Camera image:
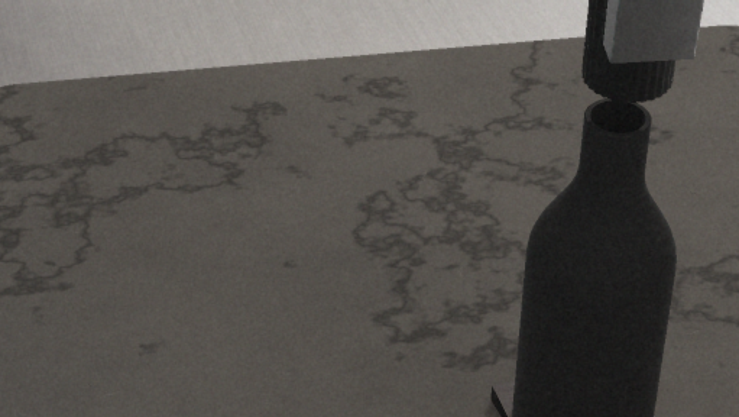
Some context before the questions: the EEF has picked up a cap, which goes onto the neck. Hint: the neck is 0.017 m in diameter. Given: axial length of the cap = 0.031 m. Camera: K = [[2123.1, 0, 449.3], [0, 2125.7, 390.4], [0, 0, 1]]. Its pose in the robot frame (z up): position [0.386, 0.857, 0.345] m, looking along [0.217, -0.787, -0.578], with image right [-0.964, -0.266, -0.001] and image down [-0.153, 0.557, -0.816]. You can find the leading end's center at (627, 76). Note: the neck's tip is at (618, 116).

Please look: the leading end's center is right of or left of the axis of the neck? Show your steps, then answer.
Leading end at (627, 76), neck at (618, 116)
Gap along the axis ≈ 9.7 mm
Pushed straight on, it lands at (623, 108)
Its miss has a component of 4.2 px right
Scale that way ≈ 3.98 px/mm
Offset = 4.2 / 3.98 = 1.1 mm
Final answer: Right
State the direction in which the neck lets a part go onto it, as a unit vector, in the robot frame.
[0.08, -0.11, -0.99]
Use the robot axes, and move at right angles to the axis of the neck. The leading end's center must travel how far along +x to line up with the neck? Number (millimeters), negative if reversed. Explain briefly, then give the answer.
Move right ≈ -1.1 mm, along [-0.99, -0.15, -0.06]
Move farther from the camera ≈ -3.8 mm, along [0.14, -0.98, 0.12]
x: -1.1 × -0.99 + -3.8 × 0.14 = 0.6 mm
Final answer: 0.6
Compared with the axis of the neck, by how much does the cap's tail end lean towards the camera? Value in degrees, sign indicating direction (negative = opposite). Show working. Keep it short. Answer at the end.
If it were straight, the cap would be seen about 56° from end-on
It's seen about 56° from end-on
Its tail end leans 56 - 56 = 0°
Final answer: 0
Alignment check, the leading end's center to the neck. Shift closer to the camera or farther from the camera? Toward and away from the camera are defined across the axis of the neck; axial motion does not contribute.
Closer
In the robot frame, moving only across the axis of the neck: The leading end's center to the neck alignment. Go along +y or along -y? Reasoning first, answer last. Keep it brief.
Move right ≈ -1.1 mm, along [-0.99, -0.15, -0.06]
Move farther from the camera ≈ -3.8 mm, along [0.14, -0.98, 0.12]
y: -1.1 × -0.15 + -3.8 × -0.98 = 3.9 mm
Final answer: +y
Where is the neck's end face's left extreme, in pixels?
(584, 112)
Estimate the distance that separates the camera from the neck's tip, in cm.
54.0 cm
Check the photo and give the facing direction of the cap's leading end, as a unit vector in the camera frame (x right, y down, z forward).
[-0.04, 0.73, 0.68]
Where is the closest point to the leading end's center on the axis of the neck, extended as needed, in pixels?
(621, 84)
